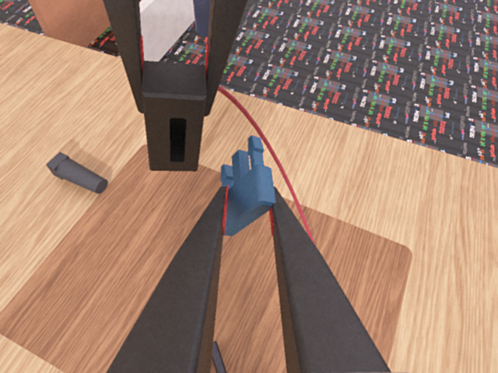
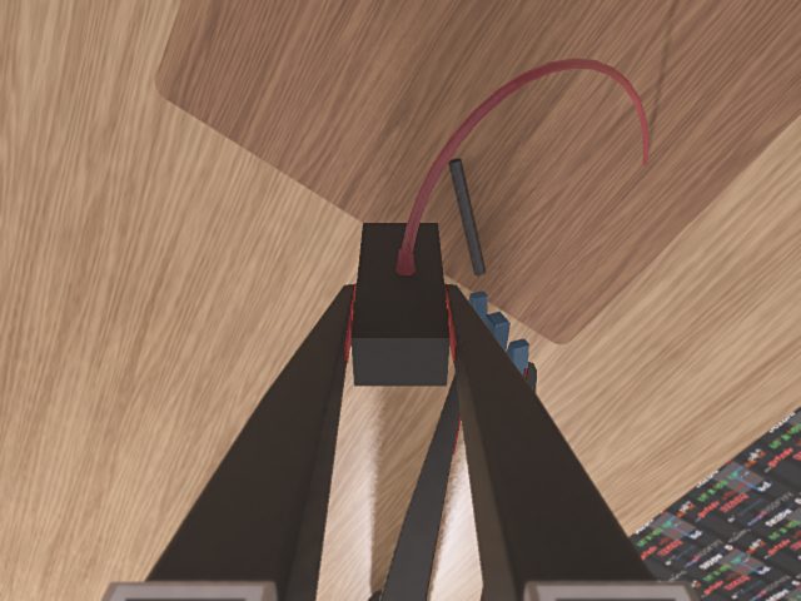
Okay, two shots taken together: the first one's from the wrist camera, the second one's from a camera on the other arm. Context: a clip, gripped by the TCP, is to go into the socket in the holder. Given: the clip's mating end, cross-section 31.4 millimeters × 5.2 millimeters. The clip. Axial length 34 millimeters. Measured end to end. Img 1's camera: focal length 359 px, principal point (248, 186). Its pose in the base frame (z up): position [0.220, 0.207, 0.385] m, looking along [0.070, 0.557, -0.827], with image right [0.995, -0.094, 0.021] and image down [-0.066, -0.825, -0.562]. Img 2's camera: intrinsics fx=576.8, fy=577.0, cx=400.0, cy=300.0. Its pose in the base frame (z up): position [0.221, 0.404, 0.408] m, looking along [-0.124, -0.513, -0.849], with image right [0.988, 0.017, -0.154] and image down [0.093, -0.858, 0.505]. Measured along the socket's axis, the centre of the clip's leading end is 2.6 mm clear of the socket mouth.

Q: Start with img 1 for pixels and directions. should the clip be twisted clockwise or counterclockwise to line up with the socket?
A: counterclockwise
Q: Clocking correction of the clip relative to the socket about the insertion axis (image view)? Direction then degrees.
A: CCW 21 deg
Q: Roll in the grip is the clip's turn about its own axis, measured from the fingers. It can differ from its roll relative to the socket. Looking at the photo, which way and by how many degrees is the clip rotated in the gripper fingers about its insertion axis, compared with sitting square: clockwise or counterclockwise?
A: clockwise, 31°
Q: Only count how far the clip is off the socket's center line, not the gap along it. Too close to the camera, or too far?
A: Too far.
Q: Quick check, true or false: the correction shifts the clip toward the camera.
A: True
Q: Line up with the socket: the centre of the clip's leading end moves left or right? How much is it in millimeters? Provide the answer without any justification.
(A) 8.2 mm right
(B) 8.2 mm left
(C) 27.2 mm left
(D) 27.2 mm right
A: C
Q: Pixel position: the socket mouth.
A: (177, 142)
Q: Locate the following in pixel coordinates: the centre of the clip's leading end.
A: (239, 153)
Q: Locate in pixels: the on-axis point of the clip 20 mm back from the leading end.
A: (243, 192)
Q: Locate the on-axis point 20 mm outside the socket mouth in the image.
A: (177, 182)
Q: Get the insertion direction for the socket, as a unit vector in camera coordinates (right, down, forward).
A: [-0.09, -0.88, 0.46]
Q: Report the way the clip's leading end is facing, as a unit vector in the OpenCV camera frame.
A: [-0.08, -0.88, 0.47]
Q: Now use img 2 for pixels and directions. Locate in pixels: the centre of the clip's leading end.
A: (497, 317)
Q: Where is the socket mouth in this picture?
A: (405, 318)
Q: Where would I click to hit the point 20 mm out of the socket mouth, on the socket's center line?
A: (405, 368)
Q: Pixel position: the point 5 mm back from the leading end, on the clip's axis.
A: (496, 330)
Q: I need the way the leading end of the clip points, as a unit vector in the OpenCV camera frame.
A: [0.01, -0.80, -0.60]
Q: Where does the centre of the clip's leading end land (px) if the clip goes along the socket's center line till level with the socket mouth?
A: (498, 311)
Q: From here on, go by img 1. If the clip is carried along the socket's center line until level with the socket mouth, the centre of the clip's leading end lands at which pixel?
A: (239, 148)
